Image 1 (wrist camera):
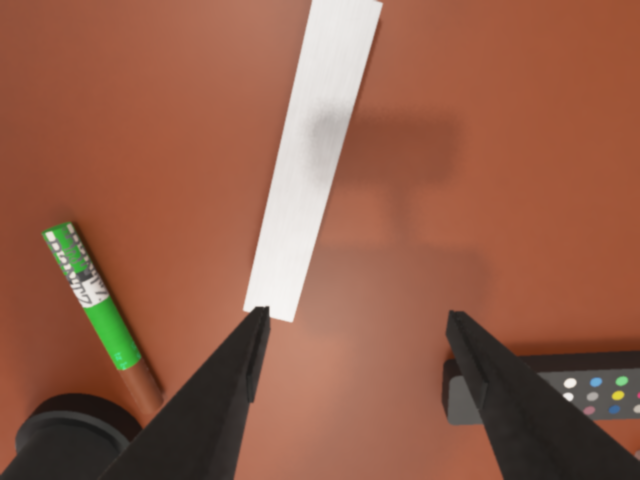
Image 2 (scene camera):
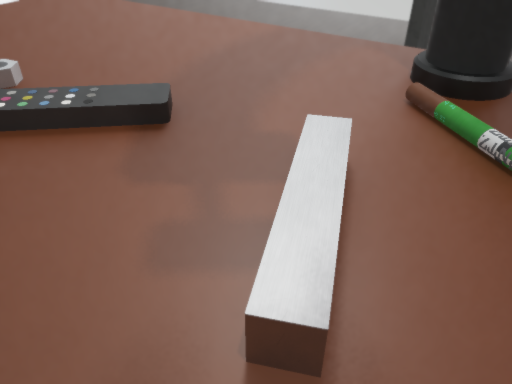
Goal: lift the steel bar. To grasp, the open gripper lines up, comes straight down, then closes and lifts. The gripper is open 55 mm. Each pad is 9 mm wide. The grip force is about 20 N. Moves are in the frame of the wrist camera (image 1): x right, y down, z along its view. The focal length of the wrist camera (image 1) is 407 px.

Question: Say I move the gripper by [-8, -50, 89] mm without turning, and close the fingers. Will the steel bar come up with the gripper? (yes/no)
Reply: no
